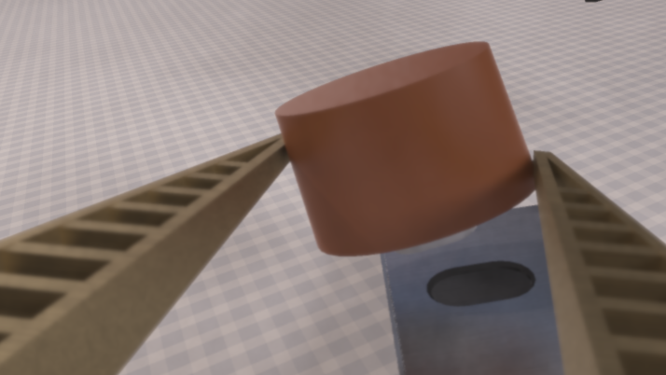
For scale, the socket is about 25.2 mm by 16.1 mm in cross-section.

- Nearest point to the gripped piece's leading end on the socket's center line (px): (476, 233)
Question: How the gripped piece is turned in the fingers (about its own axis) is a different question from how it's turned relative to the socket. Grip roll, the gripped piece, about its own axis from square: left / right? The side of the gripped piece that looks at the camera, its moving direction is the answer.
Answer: Right
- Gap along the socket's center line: 14 mm
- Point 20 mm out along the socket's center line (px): (474, 208)
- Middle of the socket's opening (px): (480, 282)
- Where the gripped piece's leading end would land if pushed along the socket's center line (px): (439, 282)
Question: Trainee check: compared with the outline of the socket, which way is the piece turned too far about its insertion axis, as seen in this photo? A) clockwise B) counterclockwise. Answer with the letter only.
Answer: A
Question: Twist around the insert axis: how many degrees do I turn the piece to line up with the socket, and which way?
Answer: 7°, counterclockwise
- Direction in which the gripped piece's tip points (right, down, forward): [0.30, 0.90, 0.30]
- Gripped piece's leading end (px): (434, 233)
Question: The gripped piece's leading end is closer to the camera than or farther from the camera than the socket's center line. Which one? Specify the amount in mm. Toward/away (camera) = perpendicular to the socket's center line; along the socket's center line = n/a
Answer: 1 mm farther
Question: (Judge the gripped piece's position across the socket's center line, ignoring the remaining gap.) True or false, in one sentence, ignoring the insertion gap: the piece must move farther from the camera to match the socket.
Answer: False, it must not move farther from the camera.
